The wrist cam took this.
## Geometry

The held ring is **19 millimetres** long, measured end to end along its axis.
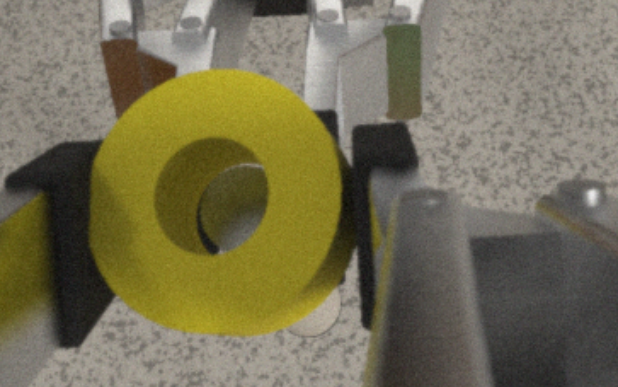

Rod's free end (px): [244, 209]
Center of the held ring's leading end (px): [246, 215]
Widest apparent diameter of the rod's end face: 90 px
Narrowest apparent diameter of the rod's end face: 86 px
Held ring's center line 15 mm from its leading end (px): [219, 199]
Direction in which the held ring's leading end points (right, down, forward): [0.16, 0.32, 0.93]
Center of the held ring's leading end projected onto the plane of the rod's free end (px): [255, 228]
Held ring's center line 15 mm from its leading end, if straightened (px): [232, 195]
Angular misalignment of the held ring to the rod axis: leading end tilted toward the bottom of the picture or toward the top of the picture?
Up
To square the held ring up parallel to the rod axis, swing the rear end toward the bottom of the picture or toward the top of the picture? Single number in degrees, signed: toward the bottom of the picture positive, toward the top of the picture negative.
-2.4
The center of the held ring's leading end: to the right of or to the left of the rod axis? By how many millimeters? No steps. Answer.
Right, 1.9 mm
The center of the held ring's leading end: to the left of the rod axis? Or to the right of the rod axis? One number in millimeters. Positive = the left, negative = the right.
-1.9
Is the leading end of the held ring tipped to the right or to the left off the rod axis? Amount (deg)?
Right, 6.8 deg
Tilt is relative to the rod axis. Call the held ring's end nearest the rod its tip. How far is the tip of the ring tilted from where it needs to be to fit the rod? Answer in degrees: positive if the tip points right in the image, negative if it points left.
+6.8°
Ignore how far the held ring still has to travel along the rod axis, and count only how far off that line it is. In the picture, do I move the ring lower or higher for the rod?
Move it higher in the picture.
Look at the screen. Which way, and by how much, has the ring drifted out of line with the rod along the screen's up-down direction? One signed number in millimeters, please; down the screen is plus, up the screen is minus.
+3.2 mm
